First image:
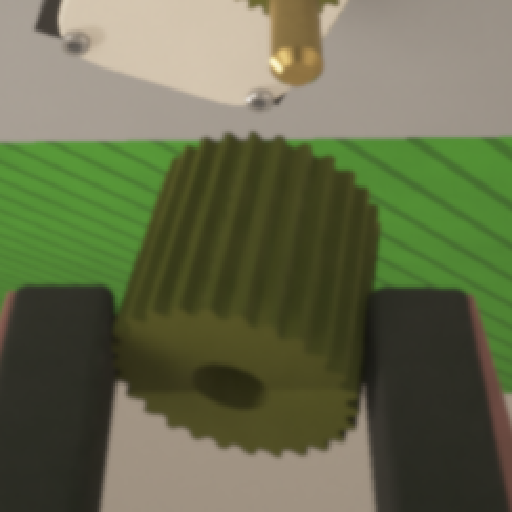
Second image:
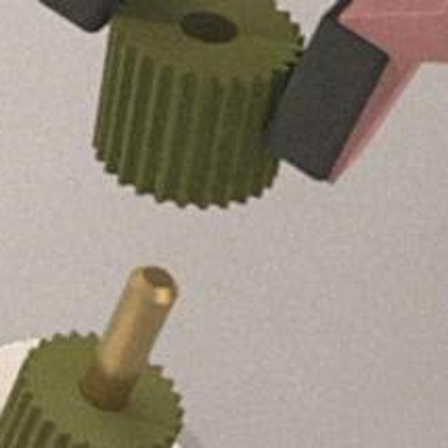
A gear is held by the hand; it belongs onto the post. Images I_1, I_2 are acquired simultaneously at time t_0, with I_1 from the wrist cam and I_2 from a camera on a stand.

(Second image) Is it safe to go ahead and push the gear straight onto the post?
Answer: No. Tilt the gear's tail end 12.1° to the right, pivoting on its leading end. Shift the gear 4 mm to the right and 1 mm nearer to the camera. Then push it straight on.
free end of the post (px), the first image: [297, 74]
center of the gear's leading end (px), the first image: [270, 206]
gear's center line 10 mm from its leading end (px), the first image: [252, 289]
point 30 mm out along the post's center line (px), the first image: [306, 289]
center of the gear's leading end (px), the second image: [185, 155]
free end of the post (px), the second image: [157, 277]
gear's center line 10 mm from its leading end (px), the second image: [197, 92]
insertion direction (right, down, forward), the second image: [-0.35, 0.61, 0.71]
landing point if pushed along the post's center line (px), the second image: [136, 262]
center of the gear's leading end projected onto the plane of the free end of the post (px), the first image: [269, 72]
